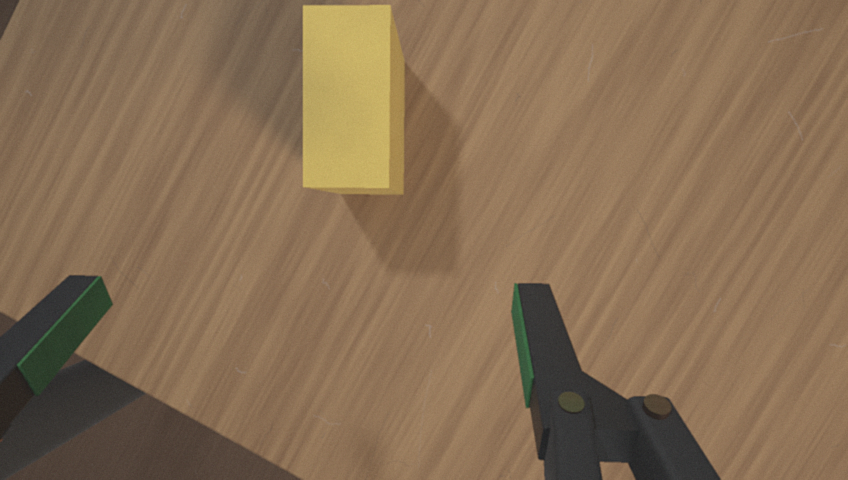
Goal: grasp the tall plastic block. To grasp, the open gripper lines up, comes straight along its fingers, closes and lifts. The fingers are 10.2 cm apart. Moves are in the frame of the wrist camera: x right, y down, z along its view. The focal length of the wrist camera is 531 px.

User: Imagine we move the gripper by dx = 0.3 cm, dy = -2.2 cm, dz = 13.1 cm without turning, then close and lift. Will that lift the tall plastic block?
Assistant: No.
